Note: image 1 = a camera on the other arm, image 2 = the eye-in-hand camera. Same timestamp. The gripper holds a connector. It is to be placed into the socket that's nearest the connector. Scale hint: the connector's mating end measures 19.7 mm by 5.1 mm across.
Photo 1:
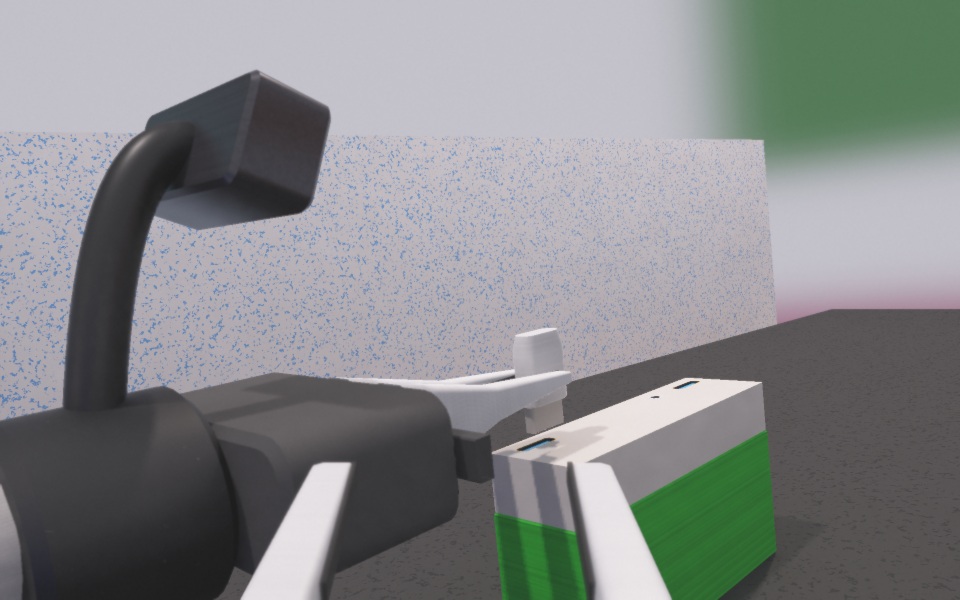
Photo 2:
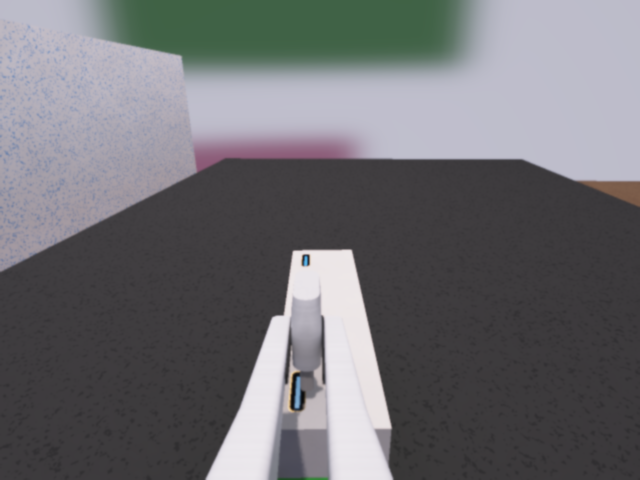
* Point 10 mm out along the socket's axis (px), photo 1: [533, 420]
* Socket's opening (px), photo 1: [536, 444]
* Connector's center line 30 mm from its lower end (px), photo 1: [538, 354]
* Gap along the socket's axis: 7 mm
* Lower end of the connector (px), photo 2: [307, 371]
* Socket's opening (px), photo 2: [297, 390]
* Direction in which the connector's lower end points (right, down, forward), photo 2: [0.00, 0.93, 0.38]
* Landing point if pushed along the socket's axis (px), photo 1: [547, 444]
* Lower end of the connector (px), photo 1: [545, 427]
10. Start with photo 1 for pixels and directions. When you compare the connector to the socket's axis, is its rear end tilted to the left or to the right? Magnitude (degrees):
Right, 0.1°
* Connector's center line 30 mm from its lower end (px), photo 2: [306, 305]
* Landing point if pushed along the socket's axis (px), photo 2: [307, 385]
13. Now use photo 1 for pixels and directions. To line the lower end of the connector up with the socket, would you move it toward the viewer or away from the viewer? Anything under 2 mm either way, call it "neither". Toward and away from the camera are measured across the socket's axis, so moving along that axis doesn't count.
neither
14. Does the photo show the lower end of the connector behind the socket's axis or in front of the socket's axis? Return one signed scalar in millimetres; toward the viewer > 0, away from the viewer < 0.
1
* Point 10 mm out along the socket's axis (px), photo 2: [297, 369]
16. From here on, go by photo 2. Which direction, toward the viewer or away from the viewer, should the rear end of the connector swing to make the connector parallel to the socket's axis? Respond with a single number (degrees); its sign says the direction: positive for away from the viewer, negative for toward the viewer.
0.8
